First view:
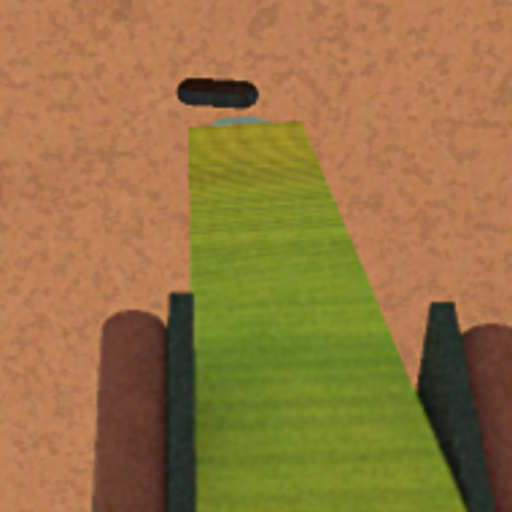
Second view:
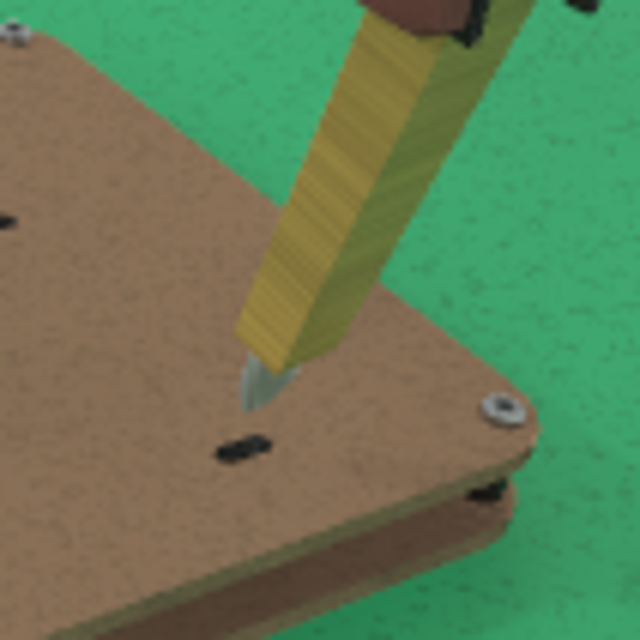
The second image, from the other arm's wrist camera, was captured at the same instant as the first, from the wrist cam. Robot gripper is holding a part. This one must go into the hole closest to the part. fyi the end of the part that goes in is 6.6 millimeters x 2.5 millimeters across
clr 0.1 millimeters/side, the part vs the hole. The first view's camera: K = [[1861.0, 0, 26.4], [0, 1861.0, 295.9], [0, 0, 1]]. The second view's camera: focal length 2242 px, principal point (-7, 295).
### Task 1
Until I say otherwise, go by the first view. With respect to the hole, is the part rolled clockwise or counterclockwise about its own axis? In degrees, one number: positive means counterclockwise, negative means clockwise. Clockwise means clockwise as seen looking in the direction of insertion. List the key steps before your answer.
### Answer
Across its tip, its midline runs from (220, 123) to (256, 122)
Matched to the hole, that would run from (220, 121) to (256, 124)
So it's rolled about 7° counterclockwise
=> 7

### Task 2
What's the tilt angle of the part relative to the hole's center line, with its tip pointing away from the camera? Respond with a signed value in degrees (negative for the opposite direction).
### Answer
13

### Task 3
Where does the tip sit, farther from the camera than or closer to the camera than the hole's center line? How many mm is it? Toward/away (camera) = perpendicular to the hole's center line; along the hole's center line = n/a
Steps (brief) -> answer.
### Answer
The first view: tip at (238, 122), hole at (217, 93)
The second view: tip at (253, 405), hole at (243, 449)
Let g be the gap along the axis, d the offset away from the first view's camera, and s the offset to the right in the first view
s ≈ 1.6 mm
In the first view it looks 2.4 mm out along the axis: 0.51 g + 0.86 d - 0.01 s = 2.4
In the second view it looks 4.2 mm out along the axis: 0.81 g + 0.34 d - 0.48 s = 4.2
Solving: g = 6.6 mm, d = -1.1 mm
=> 1.1 mm closer

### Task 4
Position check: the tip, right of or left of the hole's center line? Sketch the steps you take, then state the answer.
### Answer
Tip at (238, 122), hole at (217, 93)
Gap along the axis ≈ 6.6 mm
Pushed straight in, it lands at (236, 80)
Its miss has a component of 19.2 px right
Scale that way ≈ 12.16 px/mm
Offset = 19.2 / 12.16 = 1.6 mm
=> Right

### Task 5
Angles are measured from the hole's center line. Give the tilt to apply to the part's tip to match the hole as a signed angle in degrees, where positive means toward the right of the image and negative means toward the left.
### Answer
+2°
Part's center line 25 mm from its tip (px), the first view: (260, 238)
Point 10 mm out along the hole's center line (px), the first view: (219, 158)
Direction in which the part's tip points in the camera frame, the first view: [0.04, -0.40, 0.92]
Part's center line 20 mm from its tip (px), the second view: (326, 257)
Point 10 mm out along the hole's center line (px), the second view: (262, 365)
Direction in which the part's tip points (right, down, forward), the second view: [-0.24, 0.68, 0.69]
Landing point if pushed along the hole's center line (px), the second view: (240, 460)
